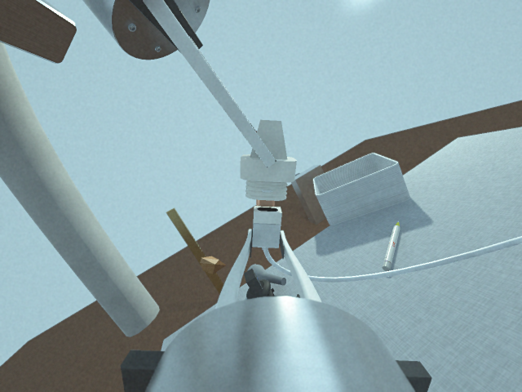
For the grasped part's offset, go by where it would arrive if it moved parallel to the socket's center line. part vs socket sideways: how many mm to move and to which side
2 mm, right
